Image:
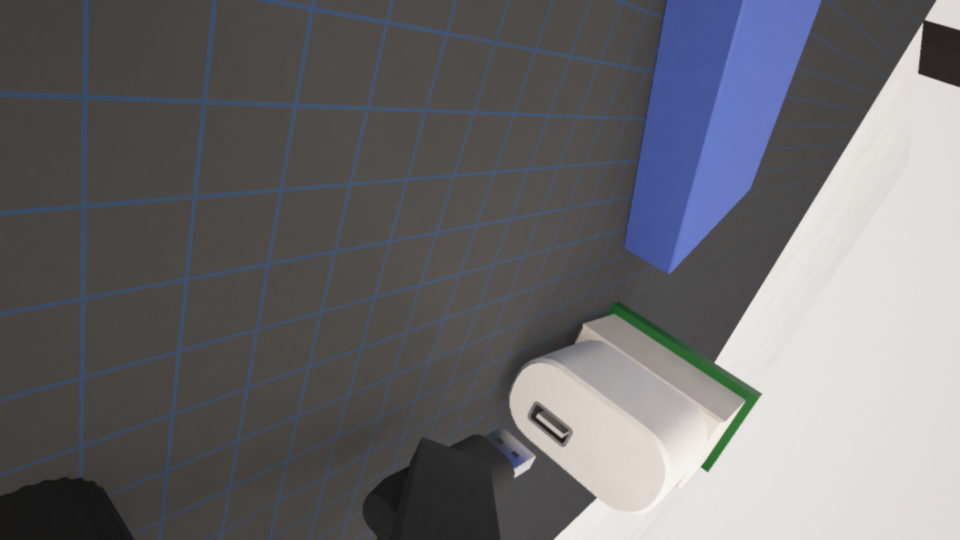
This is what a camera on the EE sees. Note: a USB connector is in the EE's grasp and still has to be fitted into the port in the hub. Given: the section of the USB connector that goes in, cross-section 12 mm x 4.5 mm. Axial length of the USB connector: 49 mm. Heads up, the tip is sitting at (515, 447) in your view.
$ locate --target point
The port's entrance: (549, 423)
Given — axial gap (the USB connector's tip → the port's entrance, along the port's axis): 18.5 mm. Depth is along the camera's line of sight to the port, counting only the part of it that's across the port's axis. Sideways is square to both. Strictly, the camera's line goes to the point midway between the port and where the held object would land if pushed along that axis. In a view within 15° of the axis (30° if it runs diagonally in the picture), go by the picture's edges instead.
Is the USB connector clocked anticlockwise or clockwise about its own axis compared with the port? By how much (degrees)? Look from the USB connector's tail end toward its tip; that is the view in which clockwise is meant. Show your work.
Across its tip, its midline runs from (499, 432) to (533, 462)
Matched to the port, that would run from (499, 432) to (533, 462)
So it's rolled about 0°
Answer: 0 deg
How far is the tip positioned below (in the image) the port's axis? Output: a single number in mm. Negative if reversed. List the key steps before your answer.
Tip at (515, 447), port at (549, 423)
Gap along the axis ≈ 18.5 mm
Pushed straight in, it lands at (550, 427)
Its miss has a component of 3.4 px toward the bottom of the picture
Scale that way ≈ 3.6 px/mm
Offset = 3.4 / 3.6 = 0.9 mm
Answer: +0.9
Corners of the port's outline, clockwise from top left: (536, 403), (570, 431), (562, 444), (529, 417)
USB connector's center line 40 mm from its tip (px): (413, 505)
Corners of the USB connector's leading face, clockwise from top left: (502, 426), (536, 455), (529, 468), (496, 438)
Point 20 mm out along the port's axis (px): (512, 445)
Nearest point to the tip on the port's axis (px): (515, 443)
